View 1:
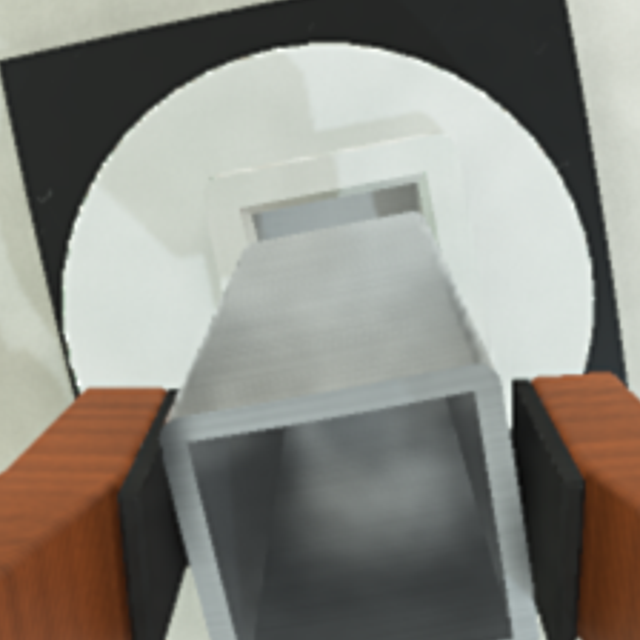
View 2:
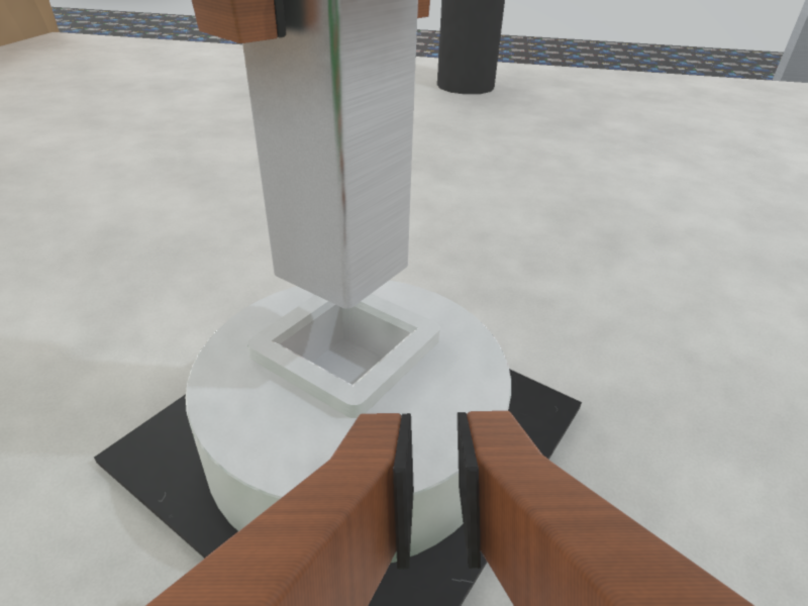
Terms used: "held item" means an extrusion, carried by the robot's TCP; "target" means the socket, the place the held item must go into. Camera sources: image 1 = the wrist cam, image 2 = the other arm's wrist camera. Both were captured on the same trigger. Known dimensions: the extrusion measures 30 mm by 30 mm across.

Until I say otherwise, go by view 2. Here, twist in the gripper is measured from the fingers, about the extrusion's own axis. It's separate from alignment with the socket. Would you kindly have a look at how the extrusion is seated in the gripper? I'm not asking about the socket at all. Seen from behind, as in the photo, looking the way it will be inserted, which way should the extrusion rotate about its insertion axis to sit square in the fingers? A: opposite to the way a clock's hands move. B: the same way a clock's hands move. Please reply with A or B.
B
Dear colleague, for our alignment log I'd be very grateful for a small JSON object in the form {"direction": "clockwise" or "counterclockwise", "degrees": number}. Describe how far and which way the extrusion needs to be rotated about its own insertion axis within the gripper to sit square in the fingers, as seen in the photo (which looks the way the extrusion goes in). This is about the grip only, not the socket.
{"direction": "clockwise", "degrees": 9}
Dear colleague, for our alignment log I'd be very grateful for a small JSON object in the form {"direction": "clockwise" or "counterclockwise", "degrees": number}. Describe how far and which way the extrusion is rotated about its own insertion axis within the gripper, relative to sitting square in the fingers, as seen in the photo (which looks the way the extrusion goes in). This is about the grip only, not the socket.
{"direction": "counterclockwise", "degrees": 9}
